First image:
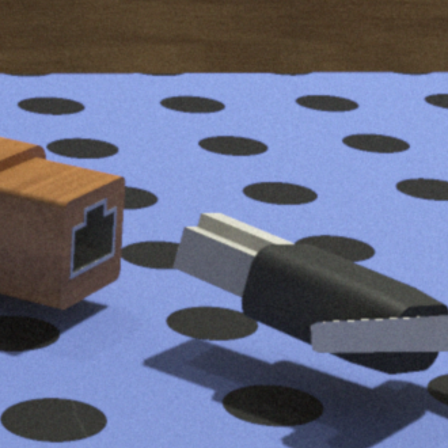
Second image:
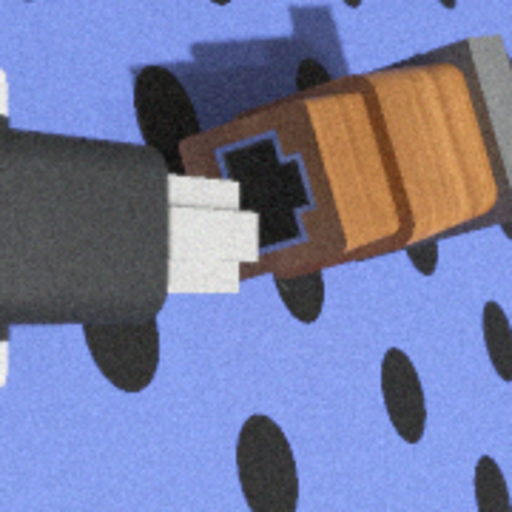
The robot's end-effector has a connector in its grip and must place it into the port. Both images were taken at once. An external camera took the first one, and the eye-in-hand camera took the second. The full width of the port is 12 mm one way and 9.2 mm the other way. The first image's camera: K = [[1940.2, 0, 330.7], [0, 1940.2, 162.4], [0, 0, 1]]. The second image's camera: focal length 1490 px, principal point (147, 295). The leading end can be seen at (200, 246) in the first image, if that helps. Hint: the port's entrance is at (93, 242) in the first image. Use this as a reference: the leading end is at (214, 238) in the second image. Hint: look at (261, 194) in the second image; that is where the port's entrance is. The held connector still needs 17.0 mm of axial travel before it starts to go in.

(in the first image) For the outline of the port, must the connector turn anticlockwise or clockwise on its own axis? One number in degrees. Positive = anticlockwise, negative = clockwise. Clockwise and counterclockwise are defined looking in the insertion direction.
13

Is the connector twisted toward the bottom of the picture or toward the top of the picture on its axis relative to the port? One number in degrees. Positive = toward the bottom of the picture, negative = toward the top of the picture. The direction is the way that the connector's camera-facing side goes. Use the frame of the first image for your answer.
-13

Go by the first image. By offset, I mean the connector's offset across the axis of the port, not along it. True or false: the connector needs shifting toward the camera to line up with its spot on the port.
True

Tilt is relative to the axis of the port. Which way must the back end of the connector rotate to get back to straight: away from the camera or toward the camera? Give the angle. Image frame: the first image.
Away from the camera, 9°

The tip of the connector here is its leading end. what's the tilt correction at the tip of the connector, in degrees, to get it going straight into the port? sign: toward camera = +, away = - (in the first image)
+9°

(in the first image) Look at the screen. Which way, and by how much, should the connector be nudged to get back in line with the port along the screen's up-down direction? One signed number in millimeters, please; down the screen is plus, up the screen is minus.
+3.1 mm

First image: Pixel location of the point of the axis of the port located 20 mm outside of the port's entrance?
(207, 269)

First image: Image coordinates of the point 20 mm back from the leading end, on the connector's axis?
(303, 290)

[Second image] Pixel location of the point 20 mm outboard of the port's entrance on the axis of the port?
(175, 218)

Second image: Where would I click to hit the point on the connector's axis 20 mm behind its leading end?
(92, 232)

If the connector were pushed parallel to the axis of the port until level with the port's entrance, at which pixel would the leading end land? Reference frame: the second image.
(284, 216)

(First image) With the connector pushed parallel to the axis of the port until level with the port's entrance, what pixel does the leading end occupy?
(104, 224)

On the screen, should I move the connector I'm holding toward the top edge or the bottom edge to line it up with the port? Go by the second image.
top

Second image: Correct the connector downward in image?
No
